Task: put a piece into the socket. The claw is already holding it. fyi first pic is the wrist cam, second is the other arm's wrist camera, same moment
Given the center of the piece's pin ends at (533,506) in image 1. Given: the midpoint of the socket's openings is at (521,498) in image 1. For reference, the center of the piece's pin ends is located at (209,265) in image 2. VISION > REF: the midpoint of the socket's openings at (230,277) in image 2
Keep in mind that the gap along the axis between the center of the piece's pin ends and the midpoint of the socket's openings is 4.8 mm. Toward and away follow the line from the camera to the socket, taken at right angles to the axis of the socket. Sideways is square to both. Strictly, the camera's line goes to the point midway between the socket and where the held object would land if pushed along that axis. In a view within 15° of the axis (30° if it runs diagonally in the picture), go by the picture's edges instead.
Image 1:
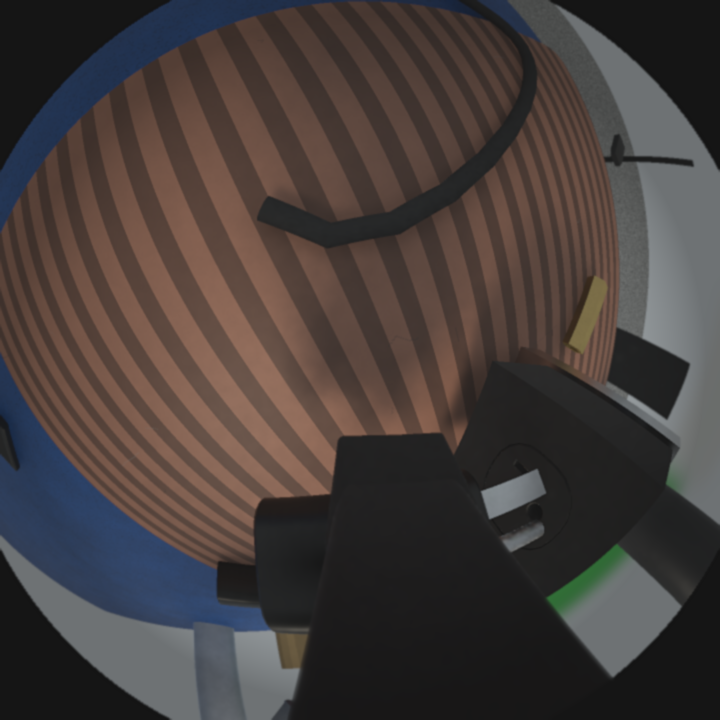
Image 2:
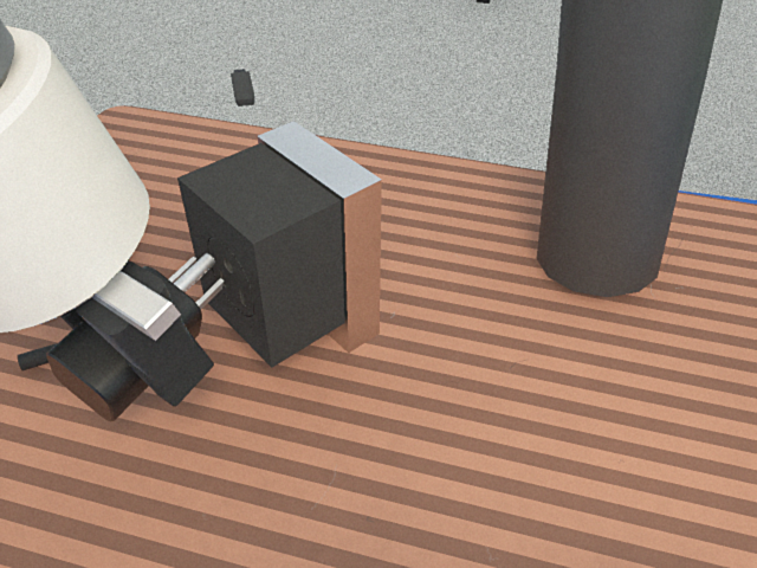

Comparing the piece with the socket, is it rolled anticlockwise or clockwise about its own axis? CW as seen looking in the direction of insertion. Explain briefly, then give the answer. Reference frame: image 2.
Across its tip, its midline runs from (194,253) to (225,277)
Matched to the socket, that would run from (195,258) to (224,272)
So it's rolled about 26° clockwise
So: clockwise
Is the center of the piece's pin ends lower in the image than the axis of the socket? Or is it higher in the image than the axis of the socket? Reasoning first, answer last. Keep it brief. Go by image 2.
Tip at (209,265), socket at (230,277)
Gap along the axis ≈ 4.8 mm
Pushed straight in, it lands at (221,259)
Its miss has a component of 20.3 px toward the top of the picture
Scale that way ≈ 2.79 px/mm
Offset = 20.3 / 2.79 = 7.3 mm
So: higher
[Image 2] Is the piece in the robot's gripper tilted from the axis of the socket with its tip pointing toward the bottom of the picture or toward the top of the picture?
up
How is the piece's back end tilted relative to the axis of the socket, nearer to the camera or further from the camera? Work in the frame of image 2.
nearer
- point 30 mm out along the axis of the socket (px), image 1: (435,532)
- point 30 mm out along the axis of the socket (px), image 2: (155,317)
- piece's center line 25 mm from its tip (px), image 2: (159,313)
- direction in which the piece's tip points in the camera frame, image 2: [0.55, -0.66, 0.52]
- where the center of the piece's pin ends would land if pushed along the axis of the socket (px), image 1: (543,500)
